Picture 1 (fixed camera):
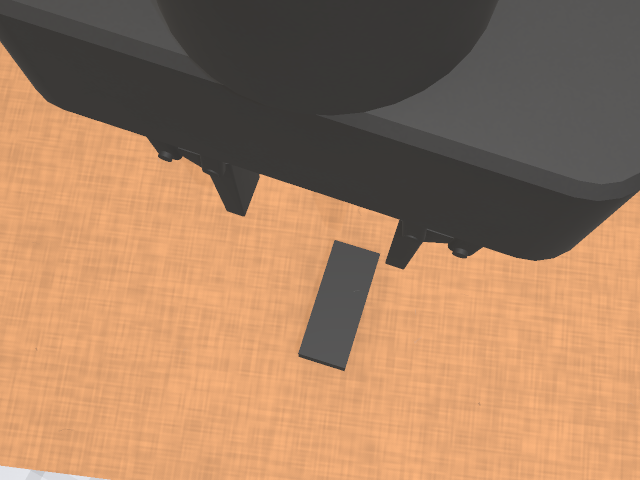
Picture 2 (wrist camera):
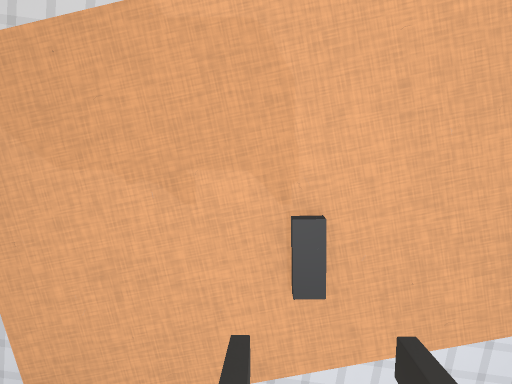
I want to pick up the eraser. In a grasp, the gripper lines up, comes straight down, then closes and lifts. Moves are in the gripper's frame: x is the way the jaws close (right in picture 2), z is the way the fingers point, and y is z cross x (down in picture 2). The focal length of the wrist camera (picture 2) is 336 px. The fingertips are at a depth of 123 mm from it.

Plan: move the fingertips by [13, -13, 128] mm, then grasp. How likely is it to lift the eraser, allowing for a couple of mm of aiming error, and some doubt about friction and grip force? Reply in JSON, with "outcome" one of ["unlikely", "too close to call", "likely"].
{"outcome": "likely"}

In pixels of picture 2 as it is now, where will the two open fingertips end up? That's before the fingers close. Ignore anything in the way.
[273, 232] and [345, 232]

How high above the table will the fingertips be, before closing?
4 mm

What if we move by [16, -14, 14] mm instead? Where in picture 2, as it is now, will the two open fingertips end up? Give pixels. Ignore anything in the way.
[291, 303] and [424, 304]
